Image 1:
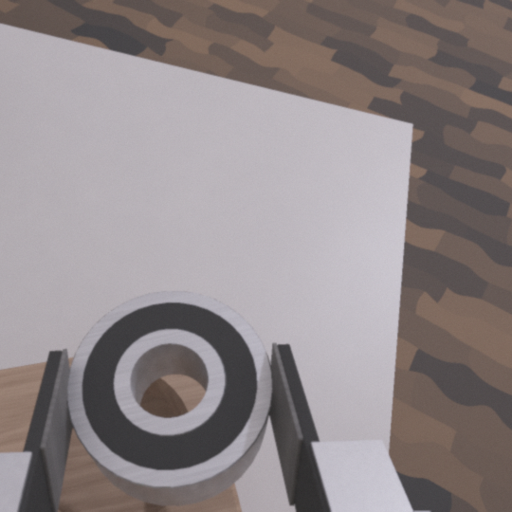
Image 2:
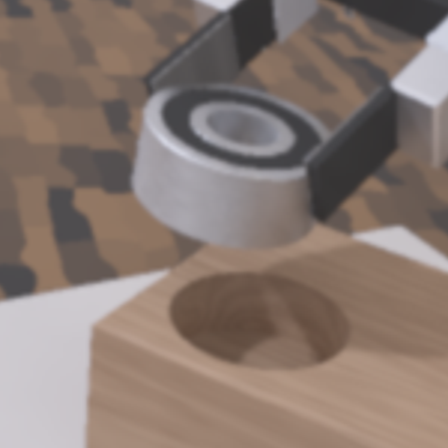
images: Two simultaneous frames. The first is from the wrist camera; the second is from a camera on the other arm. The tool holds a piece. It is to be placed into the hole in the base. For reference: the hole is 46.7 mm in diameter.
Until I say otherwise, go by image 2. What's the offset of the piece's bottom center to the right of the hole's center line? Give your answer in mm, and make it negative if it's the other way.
-13
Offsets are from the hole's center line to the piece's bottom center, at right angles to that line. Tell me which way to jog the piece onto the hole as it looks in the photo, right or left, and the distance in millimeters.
Right, 13 millimeters
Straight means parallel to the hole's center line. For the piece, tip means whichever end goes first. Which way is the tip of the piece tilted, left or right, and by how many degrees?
Left, 6 degrees
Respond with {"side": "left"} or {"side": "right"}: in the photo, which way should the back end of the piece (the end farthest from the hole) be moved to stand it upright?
{"side": "left"}
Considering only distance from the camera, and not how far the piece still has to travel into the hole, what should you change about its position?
Move it closer to the camera
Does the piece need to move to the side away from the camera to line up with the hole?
No
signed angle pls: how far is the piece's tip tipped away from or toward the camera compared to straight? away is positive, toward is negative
+4°
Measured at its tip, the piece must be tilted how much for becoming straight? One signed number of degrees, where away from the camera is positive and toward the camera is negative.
-4°
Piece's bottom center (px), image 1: (174, 407)
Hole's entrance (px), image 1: (114, 440)
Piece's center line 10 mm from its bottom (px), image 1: (171, 393)
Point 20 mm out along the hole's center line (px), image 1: (111, 417)
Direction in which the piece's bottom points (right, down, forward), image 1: [0.04, 0.56, 0.83]
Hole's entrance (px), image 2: (260, 317)
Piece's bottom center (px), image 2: (226, 196)
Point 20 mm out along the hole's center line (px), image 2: (271, 248)
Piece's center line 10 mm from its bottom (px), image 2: (234, 160)
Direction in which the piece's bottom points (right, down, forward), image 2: [-0.21, 0.77, 0.61]
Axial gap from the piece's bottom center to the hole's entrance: 28 mm
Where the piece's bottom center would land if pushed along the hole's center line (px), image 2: (213, 291)
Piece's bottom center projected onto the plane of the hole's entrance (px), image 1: (169, 439)
